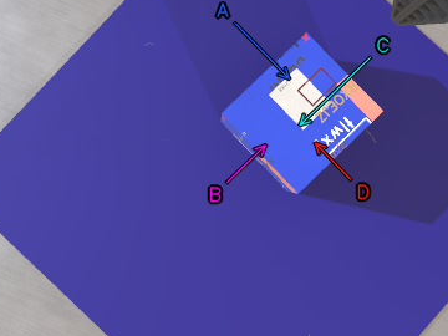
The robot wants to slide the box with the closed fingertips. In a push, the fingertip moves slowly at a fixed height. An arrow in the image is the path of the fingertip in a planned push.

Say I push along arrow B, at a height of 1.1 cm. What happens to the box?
It slides along with almost no turn.
